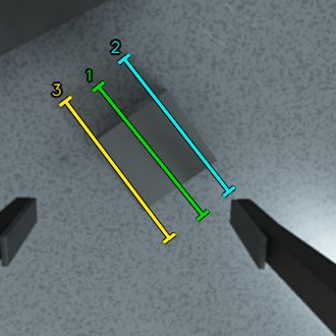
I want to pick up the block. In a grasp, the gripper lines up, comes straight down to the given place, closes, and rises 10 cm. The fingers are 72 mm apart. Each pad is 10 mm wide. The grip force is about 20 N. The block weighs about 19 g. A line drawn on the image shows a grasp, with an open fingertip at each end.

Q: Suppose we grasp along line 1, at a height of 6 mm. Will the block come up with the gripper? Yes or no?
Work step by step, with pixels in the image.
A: Open fingertips: (98, 86) and (202, 215)
Way in: clear.
The fingers overlap it by 11 mm from their tips.
Width at the pads: 33 mm
Once gripped, the pads press on it head-on.
Weight: about 19 g
Center of mass: (153, 146), 2 mm horizontally from the middle of where it's gripped
The pads can hold that.
Answer: Yes
